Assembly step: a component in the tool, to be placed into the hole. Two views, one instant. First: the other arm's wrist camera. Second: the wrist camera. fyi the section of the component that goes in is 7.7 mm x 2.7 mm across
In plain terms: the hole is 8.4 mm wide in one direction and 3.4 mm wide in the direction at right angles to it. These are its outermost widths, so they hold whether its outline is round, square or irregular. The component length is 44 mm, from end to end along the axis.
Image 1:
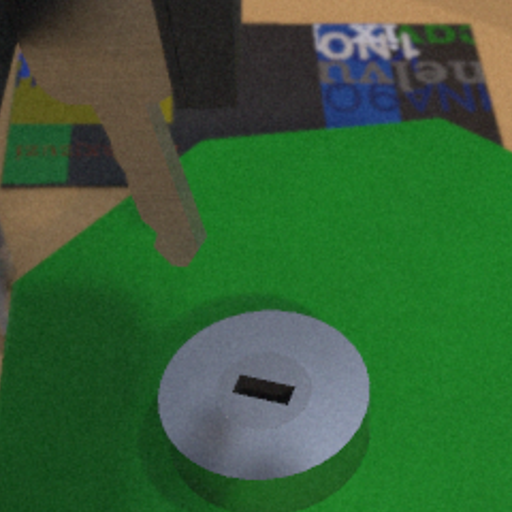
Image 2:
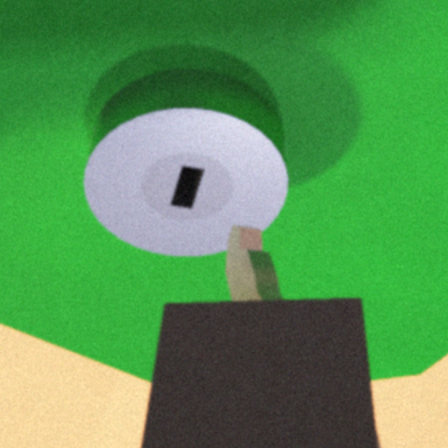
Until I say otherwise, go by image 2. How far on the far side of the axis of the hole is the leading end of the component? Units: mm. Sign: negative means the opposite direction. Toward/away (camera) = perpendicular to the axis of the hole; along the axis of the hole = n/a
-9.9
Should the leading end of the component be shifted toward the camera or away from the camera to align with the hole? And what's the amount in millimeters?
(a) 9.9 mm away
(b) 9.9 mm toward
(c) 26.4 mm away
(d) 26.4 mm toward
a
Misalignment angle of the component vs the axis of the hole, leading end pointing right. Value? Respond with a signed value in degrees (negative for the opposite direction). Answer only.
-8
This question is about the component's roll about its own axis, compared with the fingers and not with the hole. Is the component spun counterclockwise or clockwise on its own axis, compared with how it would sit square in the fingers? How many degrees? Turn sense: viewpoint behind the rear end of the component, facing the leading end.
clockwise, 21°
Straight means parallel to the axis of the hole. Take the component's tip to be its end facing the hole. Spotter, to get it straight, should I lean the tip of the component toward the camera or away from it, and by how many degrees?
Toward the camera, 11°
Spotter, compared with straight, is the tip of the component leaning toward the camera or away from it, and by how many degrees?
Away from the camera, 11°
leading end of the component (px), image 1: (184, 259)
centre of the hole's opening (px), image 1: (263, 389)
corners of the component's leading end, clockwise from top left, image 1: (181, 253), (196, 253), (187, 266), (172, 265)
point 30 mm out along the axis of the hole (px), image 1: (241, 236)
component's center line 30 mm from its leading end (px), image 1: (103, 49)
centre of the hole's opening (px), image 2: (187, 187)
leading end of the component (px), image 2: (240, 233)
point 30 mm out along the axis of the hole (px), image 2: (176, 365)
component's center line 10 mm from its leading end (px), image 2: (255, 285)
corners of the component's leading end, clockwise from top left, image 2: (232, 224), (253, 226), (248, 242), (227, 239)
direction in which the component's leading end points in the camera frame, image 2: [-0.24, -0.38, 0.89]
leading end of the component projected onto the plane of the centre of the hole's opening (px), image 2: (239, 137)
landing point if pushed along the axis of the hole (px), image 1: (203, 347)
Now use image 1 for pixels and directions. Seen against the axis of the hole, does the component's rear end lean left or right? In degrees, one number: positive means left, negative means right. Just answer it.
8
